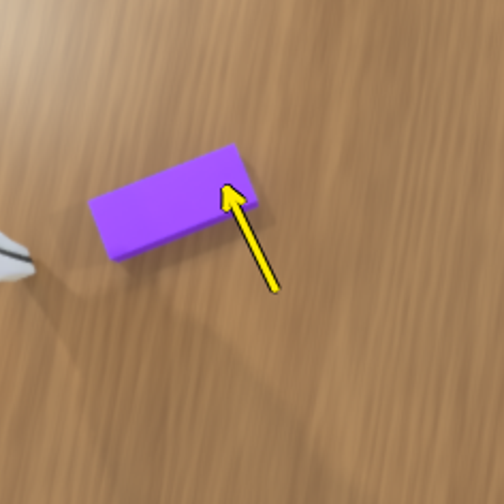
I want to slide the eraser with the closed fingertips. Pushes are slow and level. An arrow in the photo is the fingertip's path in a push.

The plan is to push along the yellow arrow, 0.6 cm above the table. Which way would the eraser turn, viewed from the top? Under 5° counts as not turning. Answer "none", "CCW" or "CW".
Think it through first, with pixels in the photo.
The push goes from (275, 288) to (226, 189).
In the photo, it goes mostly up.
The center of mass is at (175, 203).
The push's line passes right of the center of mass.
Pushing up, right of the center of mass, turns it counterclockwise.
Answer: CCW
